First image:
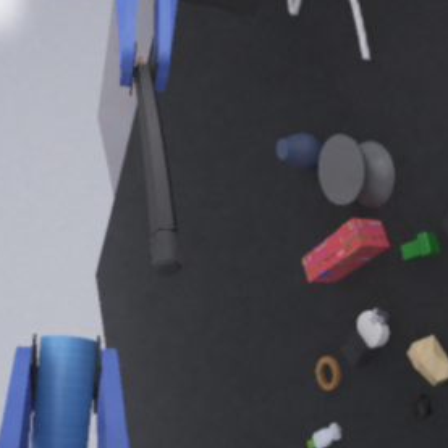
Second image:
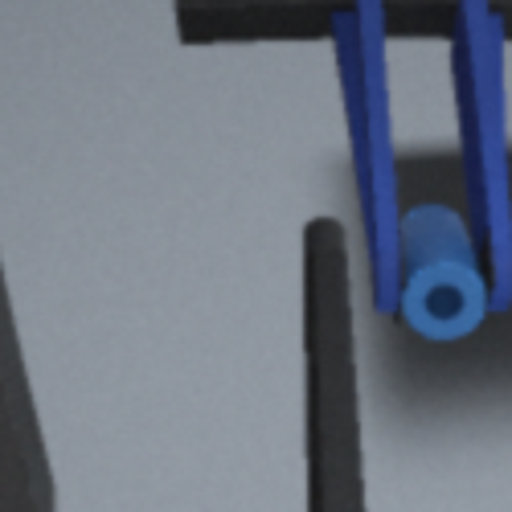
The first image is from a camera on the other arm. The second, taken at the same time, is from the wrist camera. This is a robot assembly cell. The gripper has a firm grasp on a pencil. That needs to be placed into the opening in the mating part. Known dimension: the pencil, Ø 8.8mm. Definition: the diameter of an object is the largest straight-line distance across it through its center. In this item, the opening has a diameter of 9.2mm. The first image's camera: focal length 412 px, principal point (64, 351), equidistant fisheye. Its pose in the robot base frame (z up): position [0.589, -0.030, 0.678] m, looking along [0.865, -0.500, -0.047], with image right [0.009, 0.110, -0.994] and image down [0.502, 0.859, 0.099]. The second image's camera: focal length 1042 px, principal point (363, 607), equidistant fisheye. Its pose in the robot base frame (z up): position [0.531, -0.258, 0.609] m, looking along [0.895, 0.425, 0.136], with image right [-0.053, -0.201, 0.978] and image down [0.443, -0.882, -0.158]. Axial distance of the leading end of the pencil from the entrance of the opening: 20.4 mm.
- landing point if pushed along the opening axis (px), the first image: (163, 339)
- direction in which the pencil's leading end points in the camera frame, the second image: [-0.05, -0.81, 0.59]
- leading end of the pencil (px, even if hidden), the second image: (324, 231)
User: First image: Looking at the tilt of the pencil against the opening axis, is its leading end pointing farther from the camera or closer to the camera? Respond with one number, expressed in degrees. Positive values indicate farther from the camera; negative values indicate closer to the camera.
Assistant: -15
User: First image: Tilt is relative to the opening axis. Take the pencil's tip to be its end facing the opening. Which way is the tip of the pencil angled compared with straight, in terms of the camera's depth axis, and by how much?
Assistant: Toward the camera, 15°
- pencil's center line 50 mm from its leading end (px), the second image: (331, 394)
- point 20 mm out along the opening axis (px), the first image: (74, 281)
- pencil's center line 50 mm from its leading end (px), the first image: (155, 154)
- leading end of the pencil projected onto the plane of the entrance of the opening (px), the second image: (326, 204)
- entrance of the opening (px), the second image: (444, 302)
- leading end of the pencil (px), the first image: (167, 270)
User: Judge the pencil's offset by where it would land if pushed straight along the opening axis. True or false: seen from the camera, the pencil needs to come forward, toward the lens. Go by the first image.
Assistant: False
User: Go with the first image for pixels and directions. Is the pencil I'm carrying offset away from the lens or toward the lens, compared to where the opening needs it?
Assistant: It's offset toward the lens.
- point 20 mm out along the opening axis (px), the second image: (451, 336)
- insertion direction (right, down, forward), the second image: [-0.01, -0.62, 0.79]
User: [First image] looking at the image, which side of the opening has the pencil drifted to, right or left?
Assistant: right
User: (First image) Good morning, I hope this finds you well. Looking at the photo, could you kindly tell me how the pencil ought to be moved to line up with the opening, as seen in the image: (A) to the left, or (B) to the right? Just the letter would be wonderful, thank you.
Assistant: A
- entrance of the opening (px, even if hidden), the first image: (69, 339)
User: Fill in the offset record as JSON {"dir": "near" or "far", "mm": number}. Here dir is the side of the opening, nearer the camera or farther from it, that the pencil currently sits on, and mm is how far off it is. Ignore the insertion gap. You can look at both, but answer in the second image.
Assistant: {"dir": "near", "mm": 26}
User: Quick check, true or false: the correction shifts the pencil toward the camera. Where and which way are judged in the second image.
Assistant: False
